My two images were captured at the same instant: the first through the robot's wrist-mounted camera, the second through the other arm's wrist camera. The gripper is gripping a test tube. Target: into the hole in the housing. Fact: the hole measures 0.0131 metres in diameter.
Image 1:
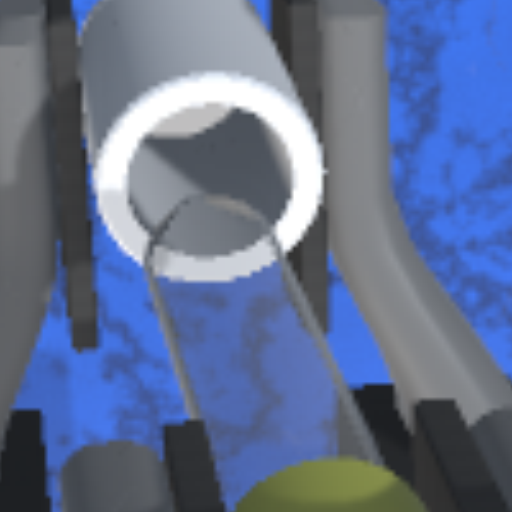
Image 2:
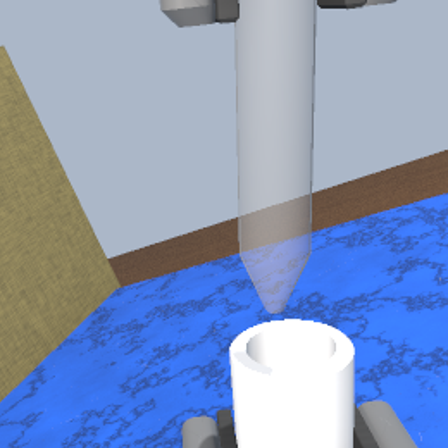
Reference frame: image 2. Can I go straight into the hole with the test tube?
No. Swing the test tube's tail end 2.4° left, pivoting on its leading end. Move the test tube 2.1 mm right. Then slide it straight in.
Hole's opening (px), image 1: (210, 181)
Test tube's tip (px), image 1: (192, 210)
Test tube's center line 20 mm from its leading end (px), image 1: (240, 332)
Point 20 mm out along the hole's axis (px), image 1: (245, 295)
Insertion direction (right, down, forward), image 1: [0.02, -0.33, 0.94]
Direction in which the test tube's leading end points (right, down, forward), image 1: [-0.02, -0.33, 0.94]
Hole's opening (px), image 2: (290, 346)
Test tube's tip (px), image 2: (274, 309)
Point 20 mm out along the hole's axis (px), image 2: (285, 215)
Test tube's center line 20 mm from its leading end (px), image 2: (274, 172)
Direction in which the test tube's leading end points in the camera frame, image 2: [0.07, 0.92, 0.39]
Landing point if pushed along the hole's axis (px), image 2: (276, 346)
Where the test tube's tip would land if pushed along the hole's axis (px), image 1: (183, 179)
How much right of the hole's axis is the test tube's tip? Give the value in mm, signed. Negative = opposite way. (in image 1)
-1.9
